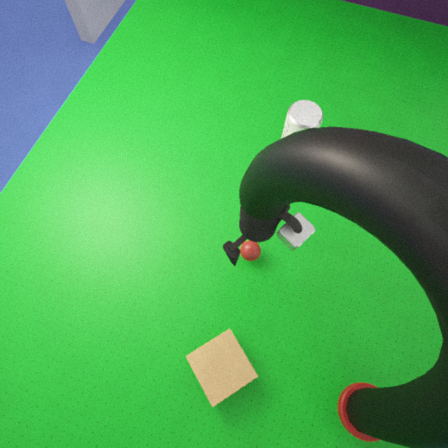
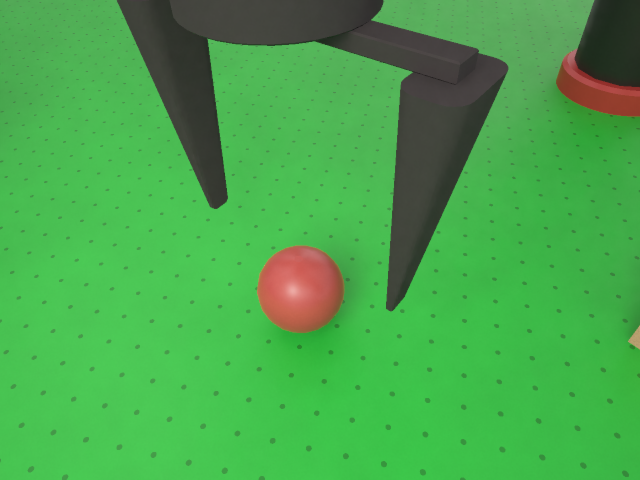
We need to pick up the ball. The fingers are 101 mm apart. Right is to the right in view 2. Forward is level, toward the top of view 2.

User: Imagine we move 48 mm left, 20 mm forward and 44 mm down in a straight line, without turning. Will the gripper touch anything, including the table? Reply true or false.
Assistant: true
